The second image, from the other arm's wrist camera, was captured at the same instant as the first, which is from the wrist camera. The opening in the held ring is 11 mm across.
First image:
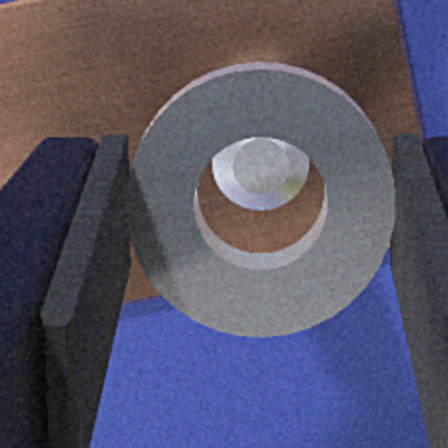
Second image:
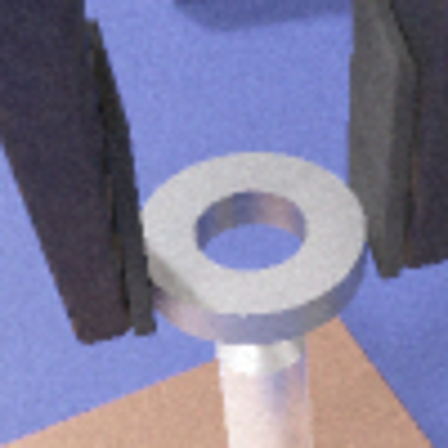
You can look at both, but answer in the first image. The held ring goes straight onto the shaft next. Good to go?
Yes. It's lined up and straight, so push it straight on.
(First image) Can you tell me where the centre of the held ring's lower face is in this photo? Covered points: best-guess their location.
[260, 190]
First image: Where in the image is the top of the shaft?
[260, 166]
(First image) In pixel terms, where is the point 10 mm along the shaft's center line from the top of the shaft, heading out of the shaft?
[260, 191]
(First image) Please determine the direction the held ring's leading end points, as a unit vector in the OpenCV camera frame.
[-0.03, -0.04, 1.00]
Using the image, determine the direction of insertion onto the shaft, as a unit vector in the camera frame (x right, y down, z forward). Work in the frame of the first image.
[-0.03, -0.04, 1.00]
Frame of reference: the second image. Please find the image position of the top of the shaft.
[260, 327]
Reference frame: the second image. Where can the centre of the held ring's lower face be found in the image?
[254, 263]
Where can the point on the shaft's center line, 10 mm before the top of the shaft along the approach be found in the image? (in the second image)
[253, 260]
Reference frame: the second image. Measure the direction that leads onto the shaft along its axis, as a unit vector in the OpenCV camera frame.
[-0.02, 0.66, 0.75]
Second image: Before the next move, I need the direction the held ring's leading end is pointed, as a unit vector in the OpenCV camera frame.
[-0.02, 0.66, 0.75]
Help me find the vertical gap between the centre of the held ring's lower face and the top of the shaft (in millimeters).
10
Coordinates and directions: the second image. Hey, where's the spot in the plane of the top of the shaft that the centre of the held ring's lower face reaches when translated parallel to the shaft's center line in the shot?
[260, 327]
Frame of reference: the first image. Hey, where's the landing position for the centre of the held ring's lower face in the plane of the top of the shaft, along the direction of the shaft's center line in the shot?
[260, 166]
